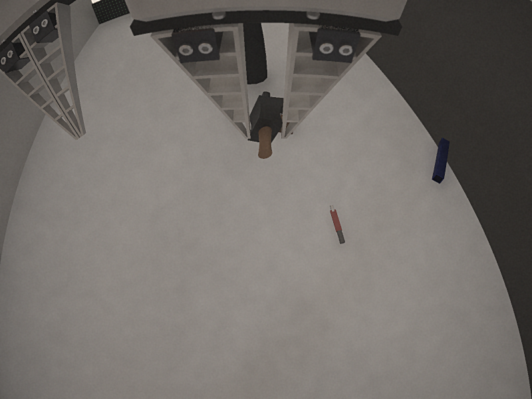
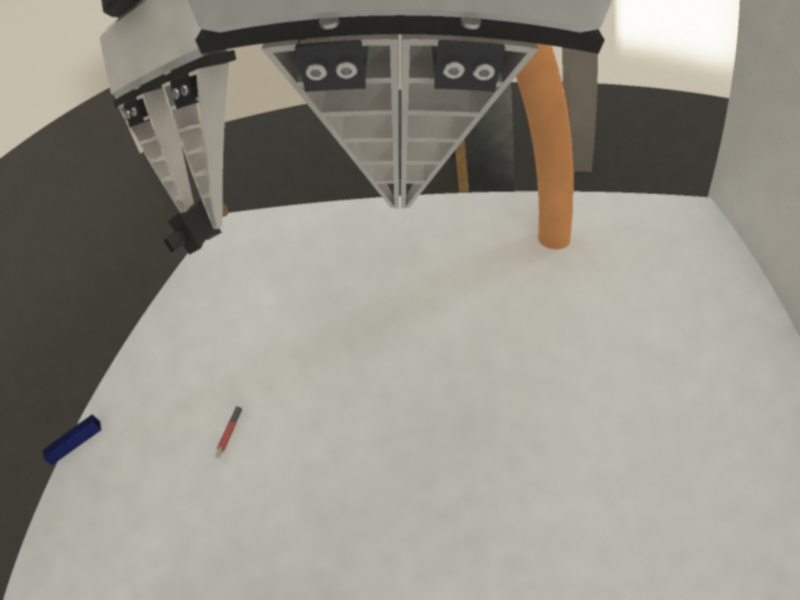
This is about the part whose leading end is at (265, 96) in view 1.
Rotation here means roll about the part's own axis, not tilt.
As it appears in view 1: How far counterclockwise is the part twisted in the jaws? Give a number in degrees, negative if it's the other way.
-19
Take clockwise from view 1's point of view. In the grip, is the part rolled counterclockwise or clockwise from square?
clockwise
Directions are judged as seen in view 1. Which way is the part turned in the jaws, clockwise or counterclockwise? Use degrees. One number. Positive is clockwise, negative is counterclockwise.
19
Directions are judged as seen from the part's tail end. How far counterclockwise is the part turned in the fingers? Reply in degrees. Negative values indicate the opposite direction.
-19
